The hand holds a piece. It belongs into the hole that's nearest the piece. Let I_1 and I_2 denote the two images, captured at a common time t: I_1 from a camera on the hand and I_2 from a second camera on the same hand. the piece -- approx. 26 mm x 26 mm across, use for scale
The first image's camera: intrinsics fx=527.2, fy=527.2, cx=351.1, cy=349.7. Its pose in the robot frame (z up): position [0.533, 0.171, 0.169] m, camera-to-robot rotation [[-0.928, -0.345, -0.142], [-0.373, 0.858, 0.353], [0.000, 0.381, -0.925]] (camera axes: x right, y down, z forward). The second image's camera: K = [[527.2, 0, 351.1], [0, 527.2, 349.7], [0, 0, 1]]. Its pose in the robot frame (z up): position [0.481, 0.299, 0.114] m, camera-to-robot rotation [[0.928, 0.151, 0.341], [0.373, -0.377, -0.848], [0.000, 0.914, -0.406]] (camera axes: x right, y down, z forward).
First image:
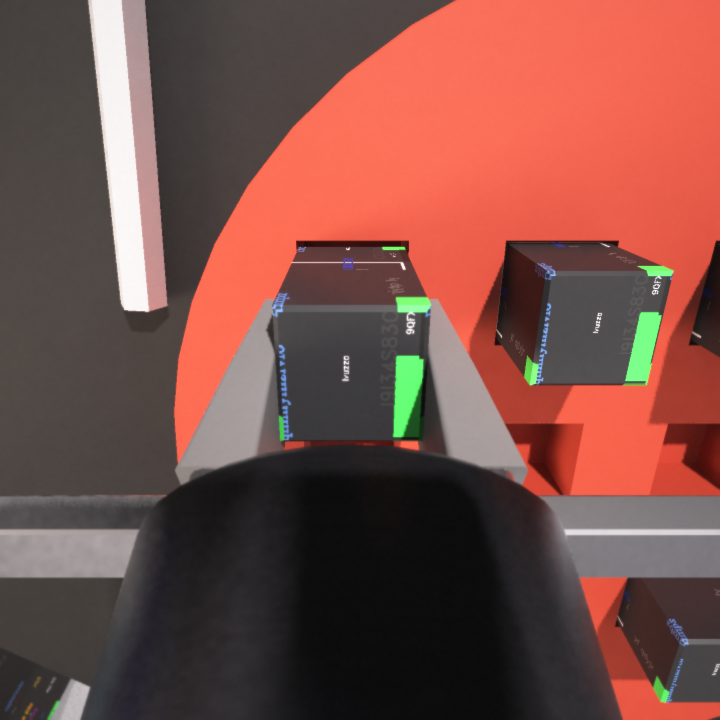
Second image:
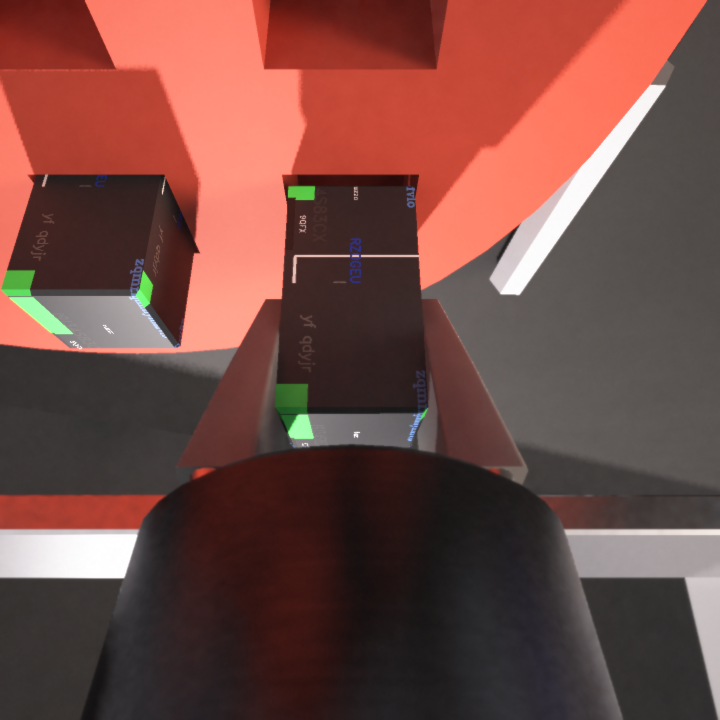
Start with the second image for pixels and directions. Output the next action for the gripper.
It's lined up and straight, so slide it straight in.

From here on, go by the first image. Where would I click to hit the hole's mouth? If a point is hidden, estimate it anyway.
[352, 295]

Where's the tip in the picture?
[351, 296]

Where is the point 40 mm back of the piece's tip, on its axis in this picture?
[351, 357]

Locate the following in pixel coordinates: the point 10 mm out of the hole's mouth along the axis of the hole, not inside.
[352, 306]

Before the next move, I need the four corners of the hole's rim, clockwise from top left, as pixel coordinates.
[295, 240], [409, 240], [404, 345], [300, 345]

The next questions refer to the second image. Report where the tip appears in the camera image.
[351, 222]

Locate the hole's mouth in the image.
[350, 217]

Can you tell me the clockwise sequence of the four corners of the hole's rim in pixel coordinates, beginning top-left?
[281, 174], [419, 174], [406, 253], [295, 253]

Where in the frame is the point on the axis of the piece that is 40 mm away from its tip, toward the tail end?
[351, 386]

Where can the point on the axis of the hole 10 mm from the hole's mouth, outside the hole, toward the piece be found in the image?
[350, 254]

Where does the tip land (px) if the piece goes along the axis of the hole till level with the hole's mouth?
[351, 217]

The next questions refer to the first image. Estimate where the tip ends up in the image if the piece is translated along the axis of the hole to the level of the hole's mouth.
[351, 295]

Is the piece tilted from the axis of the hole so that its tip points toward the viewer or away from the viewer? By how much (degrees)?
0°
